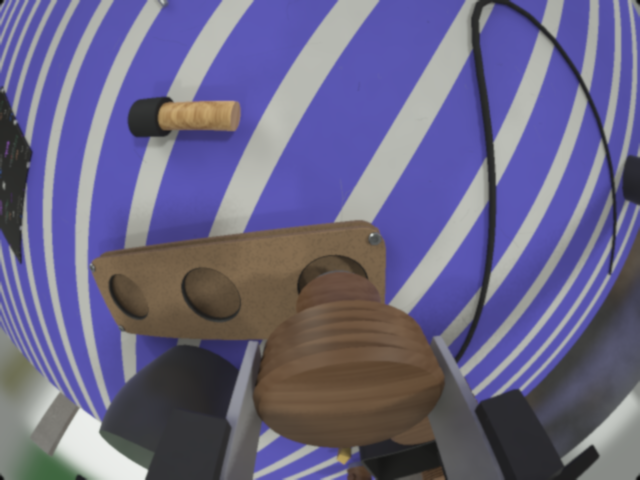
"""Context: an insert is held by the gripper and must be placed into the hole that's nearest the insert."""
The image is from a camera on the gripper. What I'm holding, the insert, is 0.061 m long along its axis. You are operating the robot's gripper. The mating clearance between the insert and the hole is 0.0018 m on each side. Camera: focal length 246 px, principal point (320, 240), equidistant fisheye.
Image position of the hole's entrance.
(333, 287)

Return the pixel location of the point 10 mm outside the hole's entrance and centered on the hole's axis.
(334, 299)

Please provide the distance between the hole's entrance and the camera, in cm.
12.2 cm

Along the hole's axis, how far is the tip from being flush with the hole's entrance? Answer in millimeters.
8 mm

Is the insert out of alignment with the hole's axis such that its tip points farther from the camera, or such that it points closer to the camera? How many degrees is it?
0 degrees

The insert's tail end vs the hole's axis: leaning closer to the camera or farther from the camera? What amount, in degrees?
0 degrees

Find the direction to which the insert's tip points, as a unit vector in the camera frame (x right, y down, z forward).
[-0.01, -0.35, 0.94]

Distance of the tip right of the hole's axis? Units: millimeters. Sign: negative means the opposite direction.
1

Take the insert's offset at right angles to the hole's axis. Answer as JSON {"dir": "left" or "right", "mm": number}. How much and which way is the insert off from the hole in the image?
{"dir": "right", "mm": 1}

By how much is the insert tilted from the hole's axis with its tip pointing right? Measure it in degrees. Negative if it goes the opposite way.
1

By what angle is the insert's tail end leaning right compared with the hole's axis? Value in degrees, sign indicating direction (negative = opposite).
-1

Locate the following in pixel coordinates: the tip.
(337, 297)

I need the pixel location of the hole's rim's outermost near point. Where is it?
(329, 256)

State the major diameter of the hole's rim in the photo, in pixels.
69

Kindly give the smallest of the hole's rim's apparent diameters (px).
58

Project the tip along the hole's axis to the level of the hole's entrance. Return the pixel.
(336, 288)

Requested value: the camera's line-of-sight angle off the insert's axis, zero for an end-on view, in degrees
34

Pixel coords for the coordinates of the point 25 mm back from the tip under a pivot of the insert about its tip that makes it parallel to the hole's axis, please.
(342, 334)

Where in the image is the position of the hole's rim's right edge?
(367, 282)
